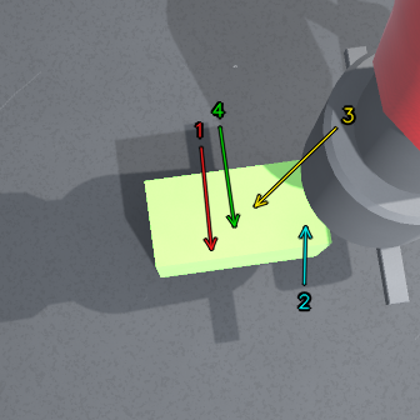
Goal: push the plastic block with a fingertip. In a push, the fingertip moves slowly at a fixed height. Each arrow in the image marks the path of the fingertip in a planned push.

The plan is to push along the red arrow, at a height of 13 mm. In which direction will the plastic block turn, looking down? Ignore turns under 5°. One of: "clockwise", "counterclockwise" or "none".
counterclockwise
